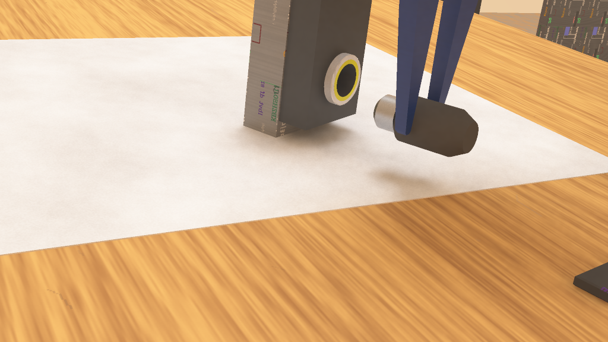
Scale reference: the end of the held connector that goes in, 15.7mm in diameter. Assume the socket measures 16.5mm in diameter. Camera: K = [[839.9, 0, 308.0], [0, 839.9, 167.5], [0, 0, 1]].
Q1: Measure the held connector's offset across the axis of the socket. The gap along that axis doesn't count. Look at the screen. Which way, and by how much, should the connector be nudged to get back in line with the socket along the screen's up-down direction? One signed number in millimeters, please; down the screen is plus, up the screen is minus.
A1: -8.4 mm
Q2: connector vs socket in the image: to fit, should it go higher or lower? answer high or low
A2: high
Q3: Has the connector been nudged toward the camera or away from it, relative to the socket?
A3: Toward it
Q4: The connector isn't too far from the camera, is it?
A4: No, it isn't.
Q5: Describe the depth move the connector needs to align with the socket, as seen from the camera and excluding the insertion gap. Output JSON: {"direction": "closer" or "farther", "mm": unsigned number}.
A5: {"direction": "farther", "mm": 13.3}
